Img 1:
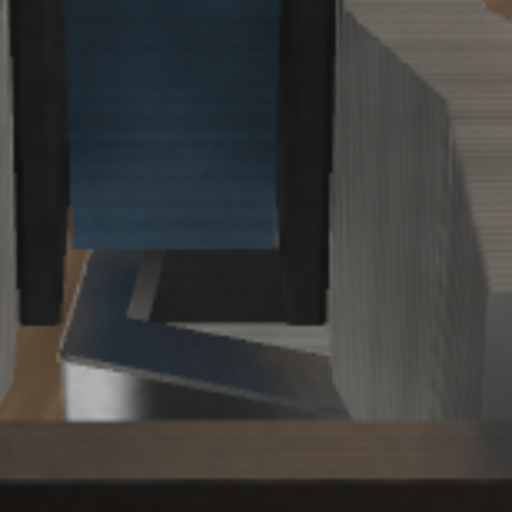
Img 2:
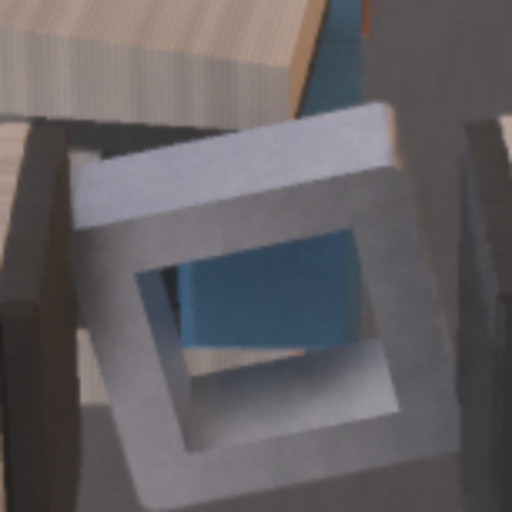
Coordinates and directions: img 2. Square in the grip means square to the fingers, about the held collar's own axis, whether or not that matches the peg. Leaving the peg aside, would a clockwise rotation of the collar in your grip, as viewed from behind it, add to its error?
No
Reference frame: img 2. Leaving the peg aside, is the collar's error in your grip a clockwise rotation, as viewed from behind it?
No
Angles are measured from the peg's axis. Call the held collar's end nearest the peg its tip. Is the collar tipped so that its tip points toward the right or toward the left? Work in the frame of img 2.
Its tip points toward the left.
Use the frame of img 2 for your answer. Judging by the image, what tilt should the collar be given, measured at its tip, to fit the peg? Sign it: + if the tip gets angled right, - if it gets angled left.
3°
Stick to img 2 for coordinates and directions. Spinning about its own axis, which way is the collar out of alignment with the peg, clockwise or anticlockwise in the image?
It's out anticlockwise.
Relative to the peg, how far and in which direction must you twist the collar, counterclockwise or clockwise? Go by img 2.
Twist it 12° clockwise.
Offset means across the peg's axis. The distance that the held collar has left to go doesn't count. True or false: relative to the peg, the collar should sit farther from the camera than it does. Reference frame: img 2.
True
